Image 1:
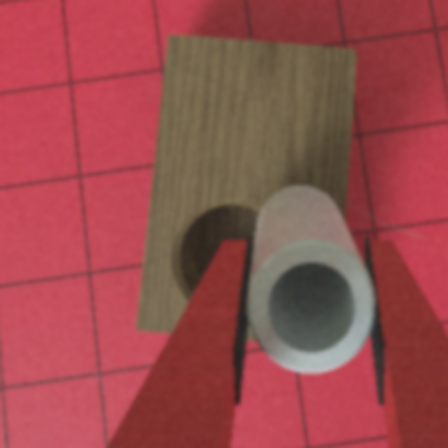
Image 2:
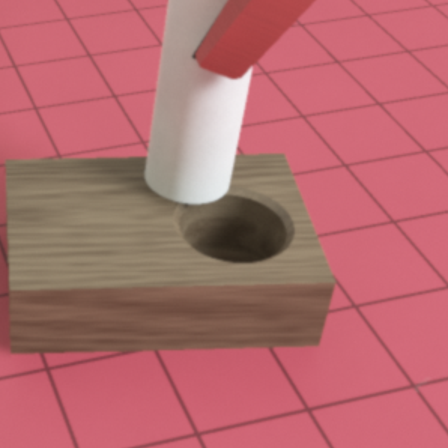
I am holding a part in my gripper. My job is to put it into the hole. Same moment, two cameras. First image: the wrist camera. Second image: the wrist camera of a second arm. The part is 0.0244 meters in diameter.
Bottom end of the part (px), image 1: (299,228)
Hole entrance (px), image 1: (230,258)
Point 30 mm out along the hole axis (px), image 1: (216,284)
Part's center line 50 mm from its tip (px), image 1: (307,279)
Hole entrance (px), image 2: (233,222)
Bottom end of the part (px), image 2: (186,178)
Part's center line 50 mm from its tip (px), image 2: (212,22)
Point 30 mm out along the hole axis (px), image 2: (248,134)
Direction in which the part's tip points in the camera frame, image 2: [-0.03, 0.81, 0.59]
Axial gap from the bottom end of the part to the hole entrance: 0.9 mm
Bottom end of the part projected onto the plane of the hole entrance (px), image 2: (186,181)
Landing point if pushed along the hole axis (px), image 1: (299,228)
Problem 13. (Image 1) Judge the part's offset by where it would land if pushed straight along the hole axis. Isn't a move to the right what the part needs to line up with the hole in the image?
No
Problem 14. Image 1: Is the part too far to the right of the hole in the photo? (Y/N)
Y
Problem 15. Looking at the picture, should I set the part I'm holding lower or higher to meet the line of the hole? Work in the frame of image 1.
lower
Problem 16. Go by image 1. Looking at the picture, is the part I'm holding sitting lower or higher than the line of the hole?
higher
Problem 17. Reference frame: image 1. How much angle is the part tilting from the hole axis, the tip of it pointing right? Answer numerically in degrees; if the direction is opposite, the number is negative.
-2
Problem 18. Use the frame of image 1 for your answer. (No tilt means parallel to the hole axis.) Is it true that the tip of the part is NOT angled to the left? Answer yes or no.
no
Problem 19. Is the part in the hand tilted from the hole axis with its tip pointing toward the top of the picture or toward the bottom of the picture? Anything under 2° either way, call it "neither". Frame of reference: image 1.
Up
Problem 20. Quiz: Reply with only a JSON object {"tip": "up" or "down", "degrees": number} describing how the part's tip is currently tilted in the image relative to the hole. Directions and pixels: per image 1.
{"tip": "up", "degrees": 3}
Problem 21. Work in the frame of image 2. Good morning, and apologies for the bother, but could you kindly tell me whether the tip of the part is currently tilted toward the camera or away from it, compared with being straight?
Toward
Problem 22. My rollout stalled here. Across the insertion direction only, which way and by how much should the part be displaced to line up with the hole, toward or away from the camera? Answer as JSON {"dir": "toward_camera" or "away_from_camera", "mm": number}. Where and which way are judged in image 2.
{"dir": "toward_camera", "mm": 15.9}
